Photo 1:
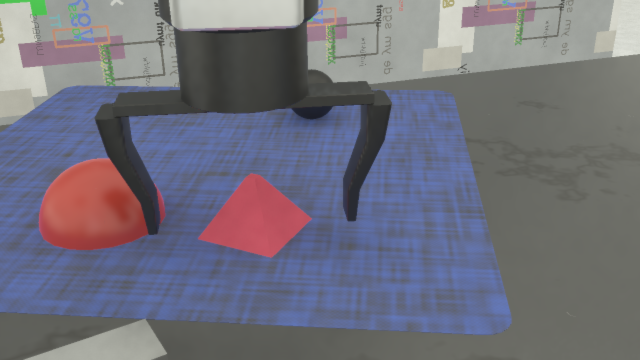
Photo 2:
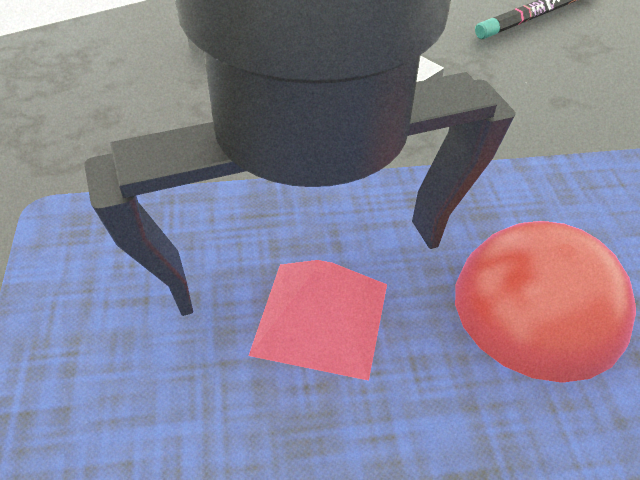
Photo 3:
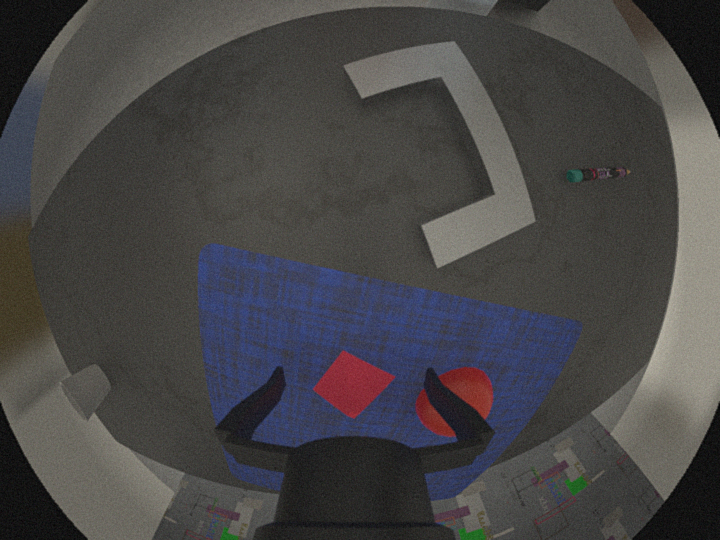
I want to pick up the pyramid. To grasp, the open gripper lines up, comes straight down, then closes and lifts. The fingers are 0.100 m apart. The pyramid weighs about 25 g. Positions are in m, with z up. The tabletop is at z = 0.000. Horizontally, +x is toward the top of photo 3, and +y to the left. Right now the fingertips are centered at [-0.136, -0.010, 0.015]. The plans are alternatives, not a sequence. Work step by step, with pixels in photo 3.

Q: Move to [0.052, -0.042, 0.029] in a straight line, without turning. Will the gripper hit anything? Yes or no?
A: Path of the gripper's tip: [354, 380] to [414, 76]
Height above the table: 0.015 m to 0.029 m
Nothing is in the way.
Answer: No

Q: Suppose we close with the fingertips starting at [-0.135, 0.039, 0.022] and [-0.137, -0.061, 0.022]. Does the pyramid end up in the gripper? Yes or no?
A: Open fingertips: [283, 382] and [428, 383]
Their height above the table: 0.022 m
Way in: clear.
The fingers overlap it by 0.006 m from their tips.
They meet a corner or a slope.
That's too steep for friction to hold.
Answer: No

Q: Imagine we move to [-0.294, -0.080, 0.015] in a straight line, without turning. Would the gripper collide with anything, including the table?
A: Path of the gripper's tip: [354, 380] to [419, 474]
Height above the table: 0.015 m to 0.015 m
After 0.016 m, a finger hits the dome at [434, 398].
Answer: Yes
